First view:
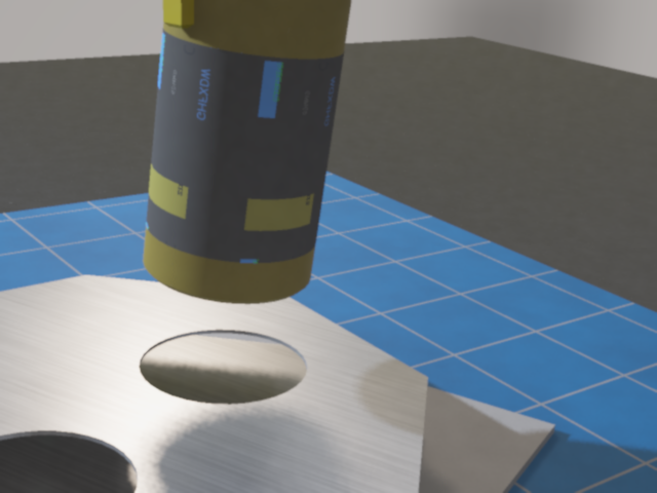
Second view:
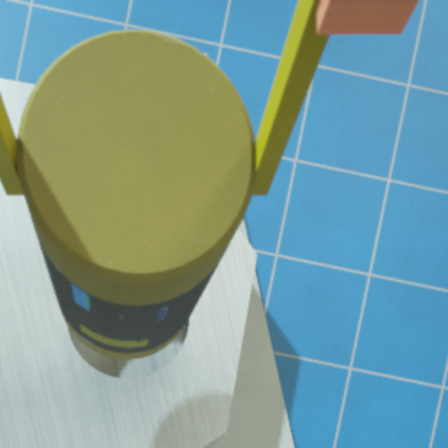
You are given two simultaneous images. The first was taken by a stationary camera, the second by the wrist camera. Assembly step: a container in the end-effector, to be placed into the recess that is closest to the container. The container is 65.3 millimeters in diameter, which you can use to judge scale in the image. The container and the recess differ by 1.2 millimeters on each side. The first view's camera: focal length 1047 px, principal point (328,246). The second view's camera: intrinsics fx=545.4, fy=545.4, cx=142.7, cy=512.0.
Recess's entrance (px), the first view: (223,364)
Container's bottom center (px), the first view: (227,271)
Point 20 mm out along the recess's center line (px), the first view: (224,318)
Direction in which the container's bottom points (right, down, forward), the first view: [-0.14, 0.93, 0.34]
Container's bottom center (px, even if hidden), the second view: (125,290)
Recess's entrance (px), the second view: (128,317)
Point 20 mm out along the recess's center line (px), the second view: (127,303)
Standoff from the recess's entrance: 40.7 mm
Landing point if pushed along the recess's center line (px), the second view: (127,319)
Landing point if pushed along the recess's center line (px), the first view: (224,365)
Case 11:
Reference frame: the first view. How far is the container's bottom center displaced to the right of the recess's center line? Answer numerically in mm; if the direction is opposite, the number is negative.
0.4
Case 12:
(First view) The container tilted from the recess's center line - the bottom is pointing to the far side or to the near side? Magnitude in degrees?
1° to the far side
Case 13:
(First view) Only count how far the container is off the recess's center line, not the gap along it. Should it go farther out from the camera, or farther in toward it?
Farther out from the camera, 1.2 mm.
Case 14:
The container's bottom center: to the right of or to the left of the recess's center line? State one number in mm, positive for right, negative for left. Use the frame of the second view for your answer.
-0.6
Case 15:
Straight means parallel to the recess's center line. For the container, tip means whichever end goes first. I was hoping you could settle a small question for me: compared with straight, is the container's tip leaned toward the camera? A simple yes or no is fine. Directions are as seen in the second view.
No
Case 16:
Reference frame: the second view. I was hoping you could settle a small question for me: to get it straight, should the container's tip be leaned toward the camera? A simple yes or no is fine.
Yes
